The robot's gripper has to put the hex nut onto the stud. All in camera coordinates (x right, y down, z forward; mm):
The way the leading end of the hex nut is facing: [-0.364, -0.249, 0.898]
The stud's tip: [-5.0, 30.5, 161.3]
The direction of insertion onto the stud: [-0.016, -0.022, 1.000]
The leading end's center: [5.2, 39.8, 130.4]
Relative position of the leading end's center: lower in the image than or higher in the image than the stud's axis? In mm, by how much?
lower, 8.7 mm
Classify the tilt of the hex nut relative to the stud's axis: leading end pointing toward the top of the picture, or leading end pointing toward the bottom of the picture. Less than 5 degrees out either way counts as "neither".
up
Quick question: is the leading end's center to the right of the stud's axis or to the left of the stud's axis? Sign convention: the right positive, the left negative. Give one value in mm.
9.8
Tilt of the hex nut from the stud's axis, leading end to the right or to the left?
left
